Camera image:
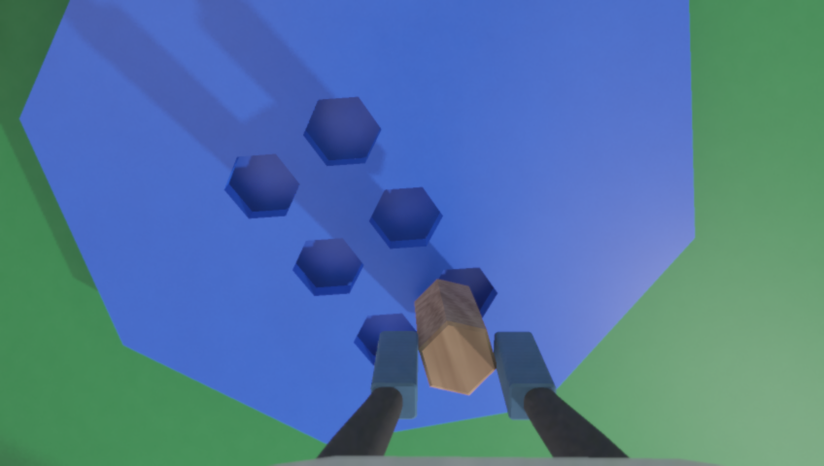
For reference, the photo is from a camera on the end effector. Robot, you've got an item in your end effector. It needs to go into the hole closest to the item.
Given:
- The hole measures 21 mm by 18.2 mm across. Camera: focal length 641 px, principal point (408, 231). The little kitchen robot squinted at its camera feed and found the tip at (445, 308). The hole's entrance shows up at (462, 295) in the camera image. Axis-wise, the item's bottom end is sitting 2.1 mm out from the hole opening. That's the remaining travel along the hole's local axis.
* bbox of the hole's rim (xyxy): [429, 267, 495, 322]
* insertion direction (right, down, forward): [-0.02, -0.40, 0.91]
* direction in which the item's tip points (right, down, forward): [-0.01, -0.17, 0.99]
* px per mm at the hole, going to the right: 3.4
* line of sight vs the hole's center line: 30 degrees
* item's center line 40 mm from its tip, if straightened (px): (457, 394)
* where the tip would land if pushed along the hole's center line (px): (445, 304)
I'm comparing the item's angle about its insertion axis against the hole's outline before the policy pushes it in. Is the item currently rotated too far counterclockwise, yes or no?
No.
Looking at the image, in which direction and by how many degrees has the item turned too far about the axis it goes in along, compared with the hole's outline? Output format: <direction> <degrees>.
clockwise 18
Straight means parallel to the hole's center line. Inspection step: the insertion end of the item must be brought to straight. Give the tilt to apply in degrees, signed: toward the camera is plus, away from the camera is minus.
14°
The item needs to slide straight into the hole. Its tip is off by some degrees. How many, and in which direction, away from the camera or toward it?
14 degrees, away from the camera.
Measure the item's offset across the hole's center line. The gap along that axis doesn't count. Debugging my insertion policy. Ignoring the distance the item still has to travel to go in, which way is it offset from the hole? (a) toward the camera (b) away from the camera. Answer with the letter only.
b
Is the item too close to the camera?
No.
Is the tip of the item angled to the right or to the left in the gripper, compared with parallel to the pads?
left
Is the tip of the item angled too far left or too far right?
Too far left
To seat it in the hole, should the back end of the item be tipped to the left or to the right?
left
